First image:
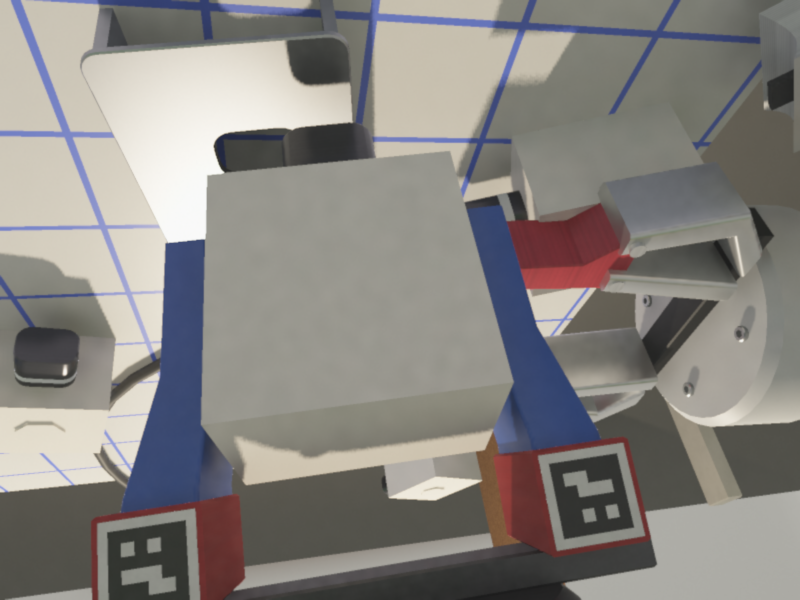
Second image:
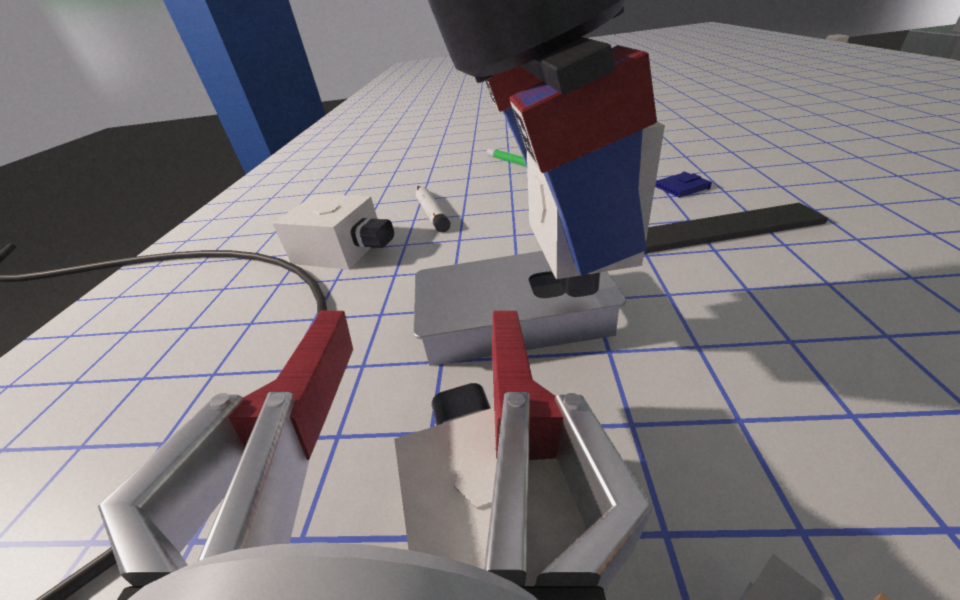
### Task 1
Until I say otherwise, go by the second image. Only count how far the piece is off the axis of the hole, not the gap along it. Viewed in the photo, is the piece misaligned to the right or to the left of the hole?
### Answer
Right
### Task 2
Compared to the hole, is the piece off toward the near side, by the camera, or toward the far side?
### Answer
Toward the near side, 13.8 mm.
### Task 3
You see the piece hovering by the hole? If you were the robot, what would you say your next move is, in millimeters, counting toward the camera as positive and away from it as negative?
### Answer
-13.8 mm
